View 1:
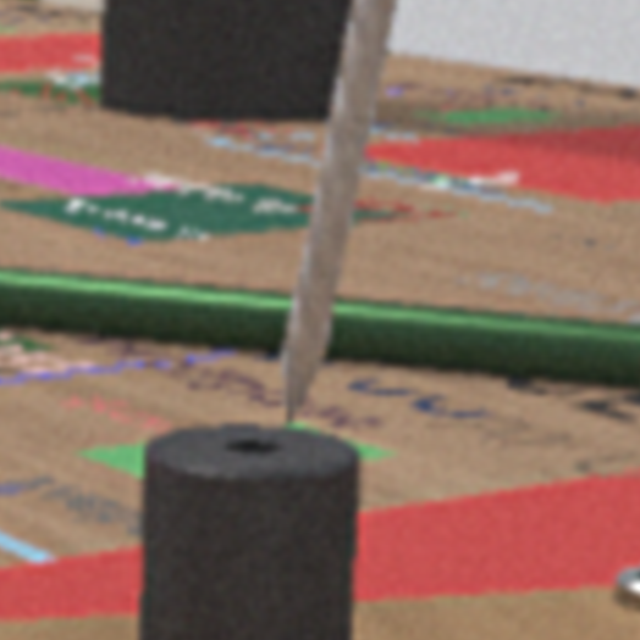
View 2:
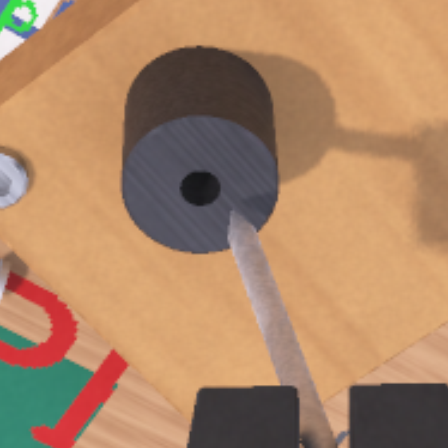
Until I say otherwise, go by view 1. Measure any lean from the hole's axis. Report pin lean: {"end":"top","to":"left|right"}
{"end":"top","to":"right"}
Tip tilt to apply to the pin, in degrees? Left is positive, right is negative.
-9°
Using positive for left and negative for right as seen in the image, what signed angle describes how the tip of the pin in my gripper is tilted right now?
9°
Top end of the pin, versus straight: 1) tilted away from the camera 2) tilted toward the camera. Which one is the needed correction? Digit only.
1
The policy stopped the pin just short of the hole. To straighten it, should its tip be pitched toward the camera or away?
Its tip should be pitched toward the camera.
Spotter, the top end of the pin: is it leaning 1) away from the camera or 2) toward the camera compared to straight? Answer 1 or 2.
2
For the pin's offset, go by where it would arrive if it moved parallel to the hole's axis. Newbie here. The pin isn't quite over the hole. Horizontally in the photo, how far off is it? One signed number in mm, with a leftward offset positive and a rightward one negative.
-2.6 mm
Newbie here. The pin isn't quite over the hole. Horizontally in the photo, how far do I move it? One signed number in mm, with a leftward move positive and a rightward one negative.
+2.6 mm
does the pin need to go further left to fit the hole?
yes
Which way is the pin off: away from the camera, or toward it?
toward
